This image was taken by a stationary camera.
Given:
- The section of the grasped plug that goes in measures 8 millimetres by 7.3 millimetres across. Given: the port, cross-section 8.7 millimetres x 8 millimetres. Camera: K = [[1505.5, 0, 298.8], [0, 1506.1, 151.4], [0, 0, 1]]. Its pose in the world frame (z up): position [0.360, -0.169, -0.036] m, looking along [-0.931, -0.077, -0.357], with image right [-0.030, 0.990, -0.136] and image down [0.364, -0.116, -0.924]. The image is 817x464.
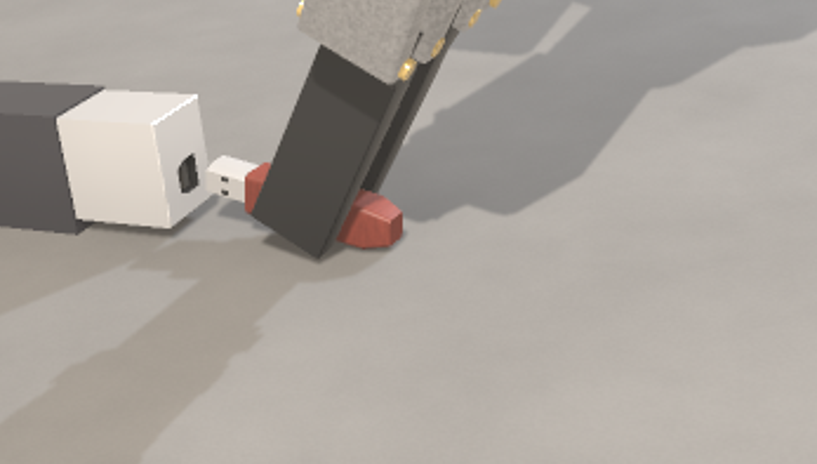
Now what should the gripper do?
Tilt the grasped plug's tail end 10 deg up in the image, pivoting on its tip. Shift the grasped plug 0.5 mm down in the image and 1.4 mm towards the camera. Then guide it straight in.

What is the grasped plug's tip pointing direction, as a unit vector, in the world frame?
[-0.50, -0.85, 0.17]

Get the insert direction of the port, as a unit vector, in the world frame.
[-0.45, -0.89, 0.00]

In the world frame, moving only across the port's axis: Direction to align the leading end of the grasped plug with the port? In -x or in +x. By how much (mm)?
+x, 1.3 mm
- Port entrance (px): (188, 175)
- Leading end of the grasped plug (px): (213, 174)
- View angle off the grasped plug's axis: 59 deg
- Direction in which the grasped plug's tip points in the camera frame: [-0.85, -0.24, 0.47]
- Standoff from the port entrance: 6.6 mm
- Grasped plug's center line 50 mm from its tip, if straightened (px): (398, 189)
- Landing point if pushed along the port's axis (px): (191, 173)
